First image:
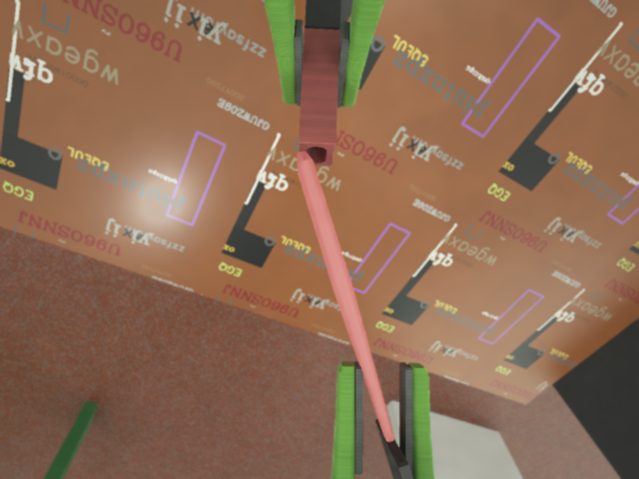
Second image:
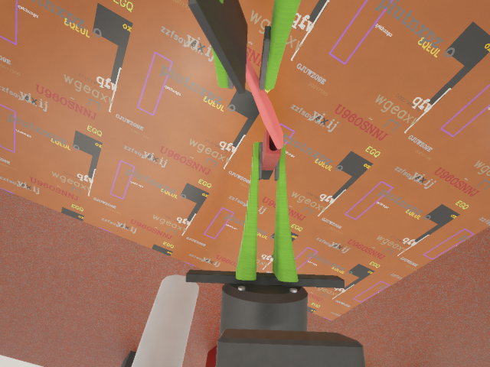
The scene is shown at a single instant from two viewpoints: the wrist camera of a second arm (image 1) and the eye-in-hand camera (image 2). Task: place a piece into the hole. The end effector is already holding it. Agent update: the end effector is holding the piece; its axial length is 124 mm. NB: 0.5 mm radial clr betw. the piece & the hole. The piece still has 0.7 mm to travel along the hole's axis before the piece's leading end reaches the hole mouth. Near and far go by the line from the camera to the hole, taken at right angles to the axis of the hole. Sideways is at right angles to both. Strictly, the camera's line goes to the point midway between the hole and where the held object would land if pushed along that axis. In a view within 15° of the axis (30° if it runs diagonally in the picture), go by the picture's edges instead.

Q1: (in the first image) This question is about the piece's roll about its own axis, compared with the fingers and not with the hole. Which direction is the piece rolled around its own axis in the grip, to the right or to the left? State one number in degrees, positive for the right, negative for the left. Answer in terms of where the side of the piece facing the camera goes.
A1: 0
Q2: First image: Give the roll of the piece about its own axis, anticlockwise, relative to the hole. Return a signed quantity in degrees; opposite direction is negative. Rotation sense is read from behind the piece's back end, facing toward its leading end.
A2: 0
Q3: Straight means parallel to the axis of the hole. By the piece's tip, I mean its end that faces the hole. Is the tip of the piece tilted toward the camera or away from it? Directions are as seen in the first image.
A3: away
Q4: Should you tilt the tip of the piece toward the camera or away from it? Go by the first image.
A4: toward
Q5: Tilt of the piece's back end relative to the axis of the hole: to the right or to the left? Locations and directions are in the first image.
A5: Right
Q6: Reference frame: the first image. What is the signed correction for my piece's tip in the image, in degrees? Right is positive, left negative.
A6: 19°
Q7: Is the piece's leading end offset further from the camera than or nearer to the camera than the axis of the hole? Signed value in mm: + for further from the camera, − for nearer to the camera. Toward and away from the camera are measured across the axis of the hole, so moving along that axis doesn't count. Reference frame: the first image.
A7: -0.5
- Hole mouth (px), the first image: (316, 155)
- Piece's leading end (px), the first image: (301, 156)
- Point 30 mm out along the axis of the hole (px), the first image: (312, 251)
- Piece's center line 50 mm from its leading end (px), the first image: (350, 314)
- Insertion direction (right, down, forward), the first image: [0.04, -0.99, 0.14]
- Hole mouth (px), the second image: (273, 141)
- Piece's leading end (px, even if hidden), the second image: (280, 142)
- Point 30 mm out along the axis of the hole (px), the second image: (281, 120)
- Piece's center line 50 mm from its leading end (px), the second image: (263, 104)
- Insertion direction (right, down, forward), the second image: [-0.03, 0.26, 0.96]
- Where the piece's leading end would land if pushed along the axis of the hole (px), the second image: (280, 142)
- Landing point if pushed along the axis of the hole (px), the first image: (301, 154)
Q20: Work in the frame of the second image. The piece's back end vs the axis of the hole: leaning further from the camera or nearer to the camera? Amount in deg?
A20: Nearer, 8°
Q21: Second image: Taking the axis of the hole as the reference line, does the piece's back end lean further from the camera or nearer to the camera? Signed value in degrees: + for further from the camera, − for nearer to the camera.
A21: -8
